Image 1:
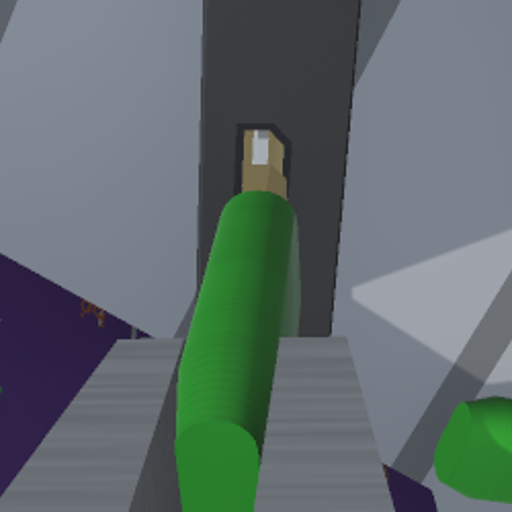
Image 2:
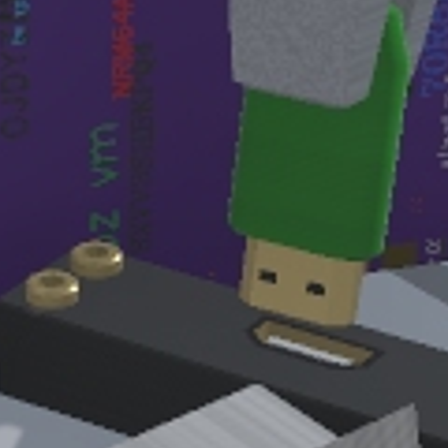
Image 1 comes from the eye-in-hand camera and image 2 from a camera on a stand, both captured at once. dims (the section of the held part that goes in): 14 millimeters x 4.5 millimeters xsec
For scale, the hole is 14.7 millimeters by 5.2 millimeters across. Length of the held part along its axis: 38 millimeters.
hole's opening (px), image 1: (262, 179)
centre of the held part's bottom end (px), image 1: (270, 210)
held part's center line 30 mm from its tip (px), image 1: (235, 407)
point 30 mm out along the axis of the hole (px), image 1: (282, 358)
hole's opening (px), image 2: (309, 345)
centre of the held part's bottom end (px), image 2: (294, 312)
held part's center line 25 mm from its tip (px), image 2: (322, 109)
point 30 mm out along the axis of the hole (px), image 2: (318, 114)
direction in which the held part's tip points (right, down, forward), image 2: [-0.12, 0.95, 0.28]
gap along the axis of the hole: 4.3 mm
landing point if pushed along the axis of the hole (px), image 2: (293, 344)
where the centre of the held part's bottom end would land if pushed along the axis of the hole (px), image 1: (268, 190)
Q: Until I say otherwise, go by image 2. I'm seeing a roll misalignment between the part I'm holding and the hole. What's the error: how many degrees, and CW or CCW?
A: 6.1° CCW
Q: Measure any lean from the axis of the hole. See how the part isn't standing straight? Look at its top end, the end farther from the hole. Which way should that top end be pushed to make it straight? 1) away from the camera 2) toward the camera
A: 2
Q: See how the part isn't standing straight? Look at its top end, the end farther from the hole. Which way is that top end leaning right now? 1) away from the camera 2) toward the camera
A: 1
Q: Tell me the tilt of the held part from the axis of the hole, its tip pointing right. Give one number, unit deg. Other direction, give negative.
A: -5.6
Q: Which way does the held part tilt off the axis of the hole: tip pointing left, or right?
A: left
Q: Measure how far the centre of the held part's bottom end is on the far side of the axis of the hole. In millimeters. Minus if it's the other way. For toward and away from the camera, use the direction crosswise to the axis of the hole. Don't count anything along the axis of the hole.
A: 0.1
